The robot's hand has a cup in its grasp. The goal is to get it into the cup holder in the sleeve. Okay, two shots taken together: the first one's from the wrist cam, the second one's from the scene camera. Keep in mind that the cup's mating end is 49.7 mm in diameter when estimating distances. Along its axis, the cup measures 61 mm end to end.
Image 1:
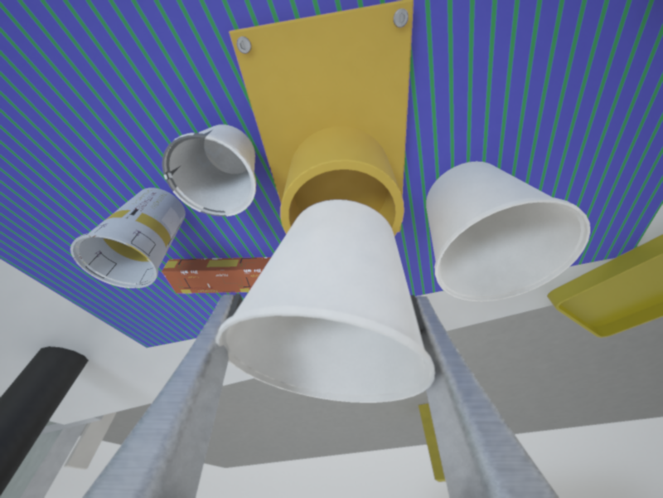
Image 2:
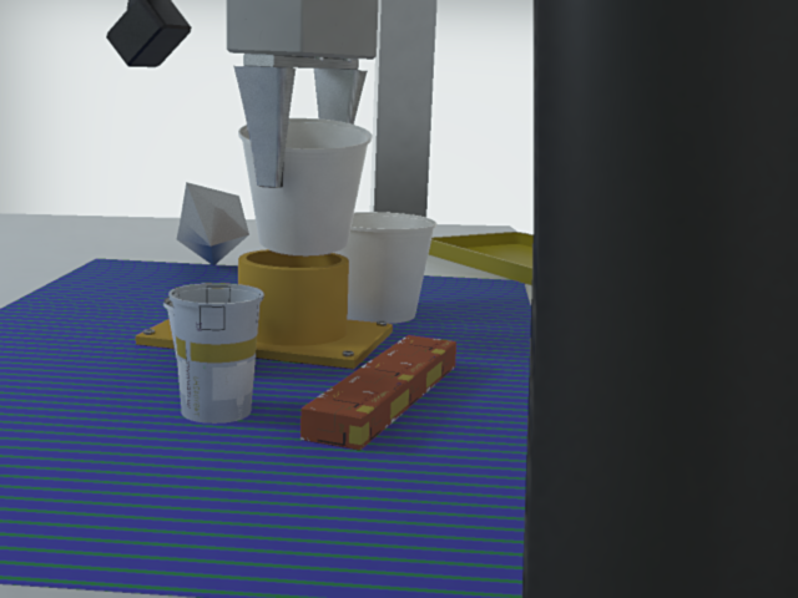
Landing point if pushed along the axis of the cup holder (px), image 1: [341, 228]
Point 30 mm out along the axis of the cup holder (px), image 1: [344, 261]
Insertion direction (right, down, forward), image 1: [-0.01, -0.68, 0.73]

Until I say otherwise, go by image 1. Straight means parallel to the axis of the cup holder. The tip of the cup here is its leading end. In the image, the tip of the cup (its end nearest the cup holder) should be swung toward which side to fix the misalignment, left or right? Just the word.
left

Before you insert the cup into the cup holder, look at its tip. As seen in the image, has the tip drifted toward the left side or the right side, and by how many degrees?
The right side, 9 degrees
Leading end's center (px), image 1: [342, 241]

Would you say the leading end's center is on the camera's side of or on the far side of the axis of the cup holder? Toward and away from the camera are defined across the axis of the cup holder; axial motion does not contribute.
Far side

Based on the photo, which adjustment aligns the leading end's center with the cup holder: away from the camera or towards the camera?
Towards
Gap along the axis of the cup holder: 10.8 mm
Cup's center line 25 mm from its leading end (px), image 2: [304, 197]
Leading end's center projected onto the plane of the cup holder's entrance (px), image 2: [303, 259]
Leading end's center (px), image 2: [303, 240]
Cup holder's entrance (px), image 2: [294, 258]
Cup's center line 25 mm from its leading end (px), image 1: [335, 282]

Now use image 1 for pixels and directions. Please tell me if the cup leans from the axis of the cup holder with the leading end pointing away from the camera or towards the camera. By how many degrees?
3° towards

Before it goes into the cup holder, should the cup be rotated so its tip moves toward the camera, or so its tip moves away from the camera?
It should be rotated so its tip moves away from the camera.
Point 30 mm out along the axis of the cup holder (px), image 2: [295, 205]
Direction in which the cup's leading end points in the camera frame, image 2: [-0.05, 0.92, 0.38]
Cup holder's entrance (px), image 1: [341, 219]

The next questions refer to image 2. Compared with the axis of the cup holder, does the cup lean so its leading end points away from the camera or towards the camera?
Away

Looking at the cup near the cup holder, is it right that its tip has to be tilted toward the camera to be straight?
Yes
